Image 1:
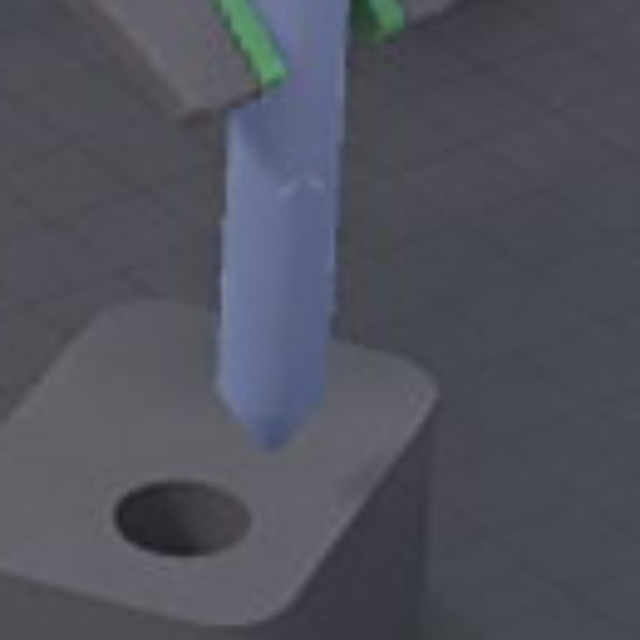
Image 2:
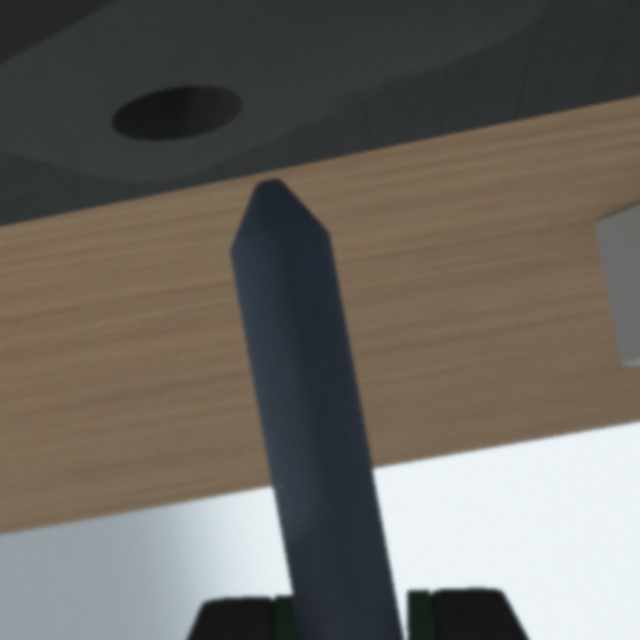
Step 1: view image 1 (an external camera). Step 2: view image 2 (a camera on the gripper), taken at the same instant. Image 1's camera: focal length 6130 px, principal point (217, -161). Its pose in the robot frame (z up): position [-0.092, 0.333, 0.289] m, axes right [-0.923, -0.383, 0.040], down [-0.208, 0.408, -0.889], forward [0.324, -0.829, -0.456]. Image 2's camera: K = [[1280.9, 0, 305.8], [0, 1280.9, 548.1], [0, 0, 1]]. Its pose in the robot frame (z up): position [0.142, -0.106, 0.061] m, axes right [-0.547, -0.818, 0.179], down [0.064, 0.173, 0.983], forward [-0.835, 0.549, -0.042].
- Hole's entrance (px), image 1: (182, 518)
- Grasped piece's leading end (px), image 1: (269, 442)
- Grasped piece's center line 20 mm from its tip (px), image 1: (280, 224)
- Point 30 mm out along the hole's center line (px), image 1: (196, 191)
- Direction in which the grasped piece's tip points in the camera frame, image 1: [-0.04, 0.89, 0.46]
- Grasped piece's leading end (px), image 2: (268, 183)
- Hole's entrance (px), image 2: (177, 114)
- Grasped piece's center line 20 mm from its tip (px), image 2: (311, 416)
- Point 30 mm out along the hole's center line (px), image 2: (241, 471)
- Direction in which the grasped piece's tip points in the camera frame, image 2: [-0.18, -0.98, 0.04]
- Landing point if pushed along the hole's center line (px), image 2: (255, 111)
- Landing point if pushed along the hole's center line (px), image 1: (265, 509)

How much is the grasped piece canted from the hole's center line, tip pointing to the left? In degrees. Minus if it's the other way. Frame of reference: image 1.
0.0

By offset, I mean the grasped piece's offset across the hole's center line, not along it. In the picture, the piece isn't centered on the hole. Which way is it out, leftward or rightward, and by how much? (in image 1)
Rightward, 6.6 mm

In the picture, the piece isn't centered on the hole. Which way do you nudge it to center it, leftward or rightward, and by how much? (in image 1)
Leftward, 6.6 mm

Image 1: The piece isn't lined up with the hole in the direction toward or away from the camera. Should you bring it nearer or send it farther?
Nearer
